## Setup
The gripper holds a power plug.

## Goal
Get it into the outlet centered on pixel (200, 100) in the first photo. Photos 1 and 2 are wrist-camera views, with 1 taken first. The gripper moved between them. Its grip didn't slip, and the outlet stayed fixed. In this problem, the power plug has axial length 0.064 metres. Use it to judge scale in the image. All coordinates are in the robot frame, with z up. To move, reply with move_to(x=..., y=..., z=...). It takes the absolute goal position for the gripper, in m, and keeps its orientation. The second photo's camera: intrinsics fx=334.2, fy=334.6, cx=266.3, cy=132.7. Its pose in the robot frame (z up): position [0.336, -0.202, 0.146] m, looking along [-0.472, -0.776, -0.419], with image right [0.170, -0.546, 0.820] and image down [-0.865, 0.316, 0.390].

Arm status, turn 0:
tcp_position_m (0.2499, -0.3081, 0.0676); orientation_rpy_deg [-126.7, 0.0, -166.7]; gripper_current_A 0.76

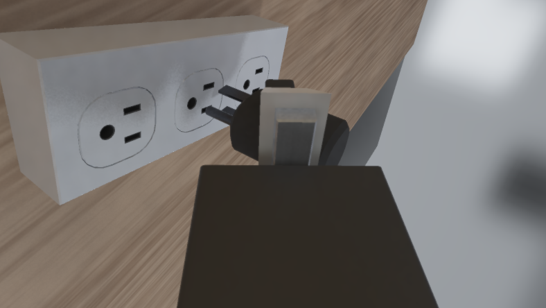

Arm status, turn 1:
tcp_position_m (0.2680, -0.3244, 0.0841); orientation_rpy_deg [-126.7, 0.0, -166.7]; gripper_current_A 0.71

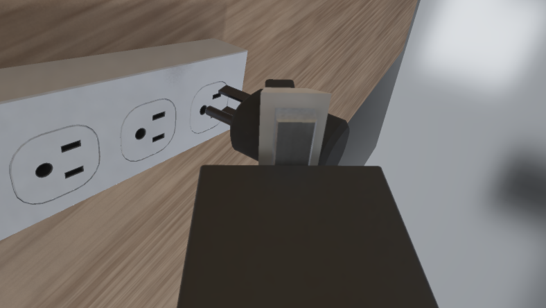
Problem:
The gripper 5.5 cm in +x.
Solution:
move_to(x=0.3230, y=-0.3244, z=0.0841)
